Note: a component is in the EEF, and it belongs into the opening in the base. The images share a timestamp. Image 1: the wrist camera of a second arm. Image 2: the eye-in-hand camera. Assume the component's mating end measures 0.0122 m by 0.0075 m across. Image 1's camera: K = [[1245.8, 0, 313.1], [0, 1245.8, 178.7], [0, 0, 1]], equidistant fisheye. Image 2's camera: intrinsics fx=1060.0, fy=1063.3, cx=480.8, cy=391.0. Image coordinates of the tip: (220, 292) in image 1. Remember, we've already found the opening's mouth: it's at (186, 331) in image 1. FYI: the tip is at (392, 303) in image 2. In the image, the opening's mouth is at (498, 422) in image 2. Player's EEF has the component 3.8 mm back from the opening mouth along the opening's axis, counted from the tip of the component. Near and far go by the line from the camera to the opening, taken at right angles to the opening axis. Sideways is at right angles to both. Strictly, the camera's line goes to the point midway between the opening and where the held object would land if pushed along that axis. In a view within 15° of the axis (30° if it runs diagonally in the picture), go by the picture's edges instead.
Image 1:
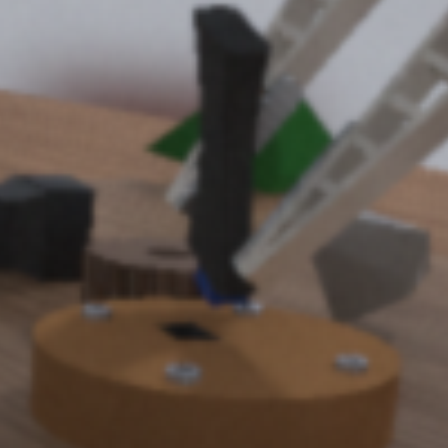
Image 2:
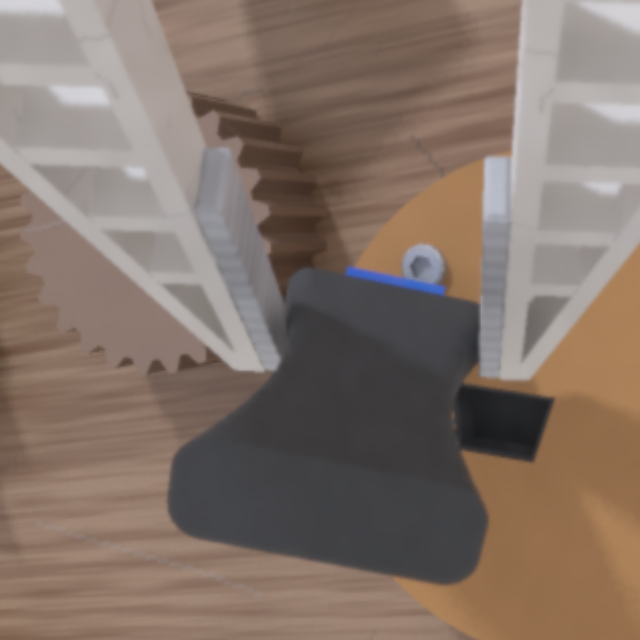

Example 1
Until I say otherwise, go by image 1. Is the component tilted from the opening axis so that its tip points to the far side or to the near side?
Far side
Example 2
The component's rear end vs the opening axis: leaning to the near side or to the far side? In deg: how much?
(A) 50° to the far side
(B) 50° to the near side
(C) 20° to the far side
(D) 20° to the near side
D
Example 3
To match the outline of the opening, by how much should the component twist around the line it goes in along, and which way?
Anticlockwise, 8°.
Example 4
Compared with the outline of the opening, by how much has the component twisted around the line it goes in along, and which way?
Clockwise, 8°.
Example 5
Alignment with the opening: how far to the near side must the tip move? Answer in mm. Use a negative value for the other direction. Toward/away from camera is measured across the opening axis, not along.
19
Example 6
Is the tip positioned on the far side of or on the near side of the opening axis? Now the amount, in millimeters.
19 mm to the far side
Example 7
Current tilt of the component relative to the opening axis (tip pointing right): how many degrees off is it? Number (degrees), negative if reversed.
3
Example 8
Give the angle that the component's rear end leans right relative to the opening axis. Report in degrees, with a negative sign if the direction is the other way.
-3
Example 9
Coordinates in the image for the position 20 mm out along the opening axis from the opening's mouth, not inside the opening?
(195, 225)
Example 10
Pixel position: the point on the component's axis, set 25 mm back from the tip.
(224, 180)
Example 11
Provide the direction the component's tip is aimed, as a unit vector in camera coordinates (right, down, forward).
[-0.07, 0.89, 0.45]
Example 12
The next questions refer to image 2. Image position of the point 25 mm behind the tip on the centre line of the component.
(370, 373)
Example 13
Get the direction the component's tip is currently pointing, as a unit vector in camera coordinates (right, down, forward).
[0.01, -0.37, 0.93]
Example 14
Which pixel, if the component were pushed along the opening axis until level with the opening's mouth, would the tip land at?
(402, 301)
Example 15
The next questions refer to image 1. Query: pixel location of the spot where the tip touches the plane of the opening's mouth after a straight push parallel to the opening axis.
(218, 310)
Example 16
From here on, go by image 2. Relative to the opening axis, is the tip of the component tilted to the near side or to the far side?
Far side
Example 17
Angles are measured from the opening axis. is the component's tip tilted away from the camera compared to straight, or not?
yes
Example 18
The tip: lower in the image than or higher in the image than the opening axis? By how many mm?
19 mm higher
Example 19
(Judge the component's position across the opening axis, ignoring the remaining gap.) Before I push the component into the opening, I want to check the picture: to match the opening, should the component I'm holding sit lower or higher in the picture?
lower
